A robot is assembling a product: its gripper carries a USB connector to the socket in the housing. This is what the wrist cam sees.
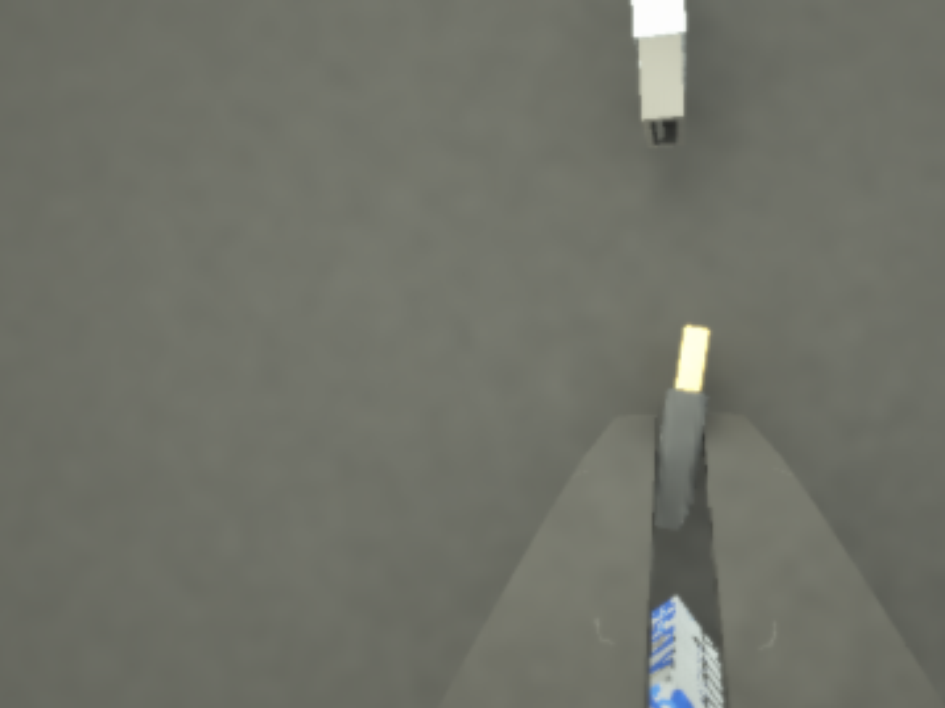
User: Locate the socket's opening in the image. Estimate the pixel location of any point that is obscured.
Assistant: (664, 133)
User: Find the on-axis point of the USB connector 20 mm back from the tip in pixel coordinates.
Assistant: (681, 431)
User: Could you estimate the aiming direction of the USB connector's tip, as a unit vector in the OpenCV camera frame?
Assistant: [0.15, -0.99, 0.04]
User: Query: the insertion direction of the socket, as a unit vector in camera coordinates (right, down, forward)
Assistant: [-0.04, -1.00, 0.02]
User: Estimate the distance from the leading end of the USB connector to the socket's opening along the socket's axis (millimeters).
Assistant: 37.5
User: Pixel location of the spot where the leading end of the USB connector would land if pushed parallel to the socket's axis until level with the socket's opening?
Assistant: (688, 142)
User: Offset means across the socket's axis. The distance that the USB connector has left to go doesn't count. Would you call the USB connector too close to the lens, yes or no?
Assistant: No
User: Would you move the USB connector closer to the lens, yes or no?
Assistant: Yes
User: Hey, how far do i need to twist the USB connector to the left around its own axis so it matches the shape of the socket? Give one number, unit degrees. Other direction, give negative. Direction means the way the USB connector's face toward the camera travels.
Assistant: 1
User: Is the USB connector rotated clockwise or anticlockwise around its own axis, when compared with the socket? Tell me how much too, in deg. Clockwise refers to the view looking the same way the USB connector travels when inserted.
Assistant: 1° clockwise
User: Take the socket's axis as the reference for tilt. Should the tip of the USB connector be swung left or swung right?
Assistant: It should be swung left.
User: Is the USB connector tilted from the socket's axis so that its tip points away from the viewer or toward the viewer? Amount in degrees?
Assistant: 3° away
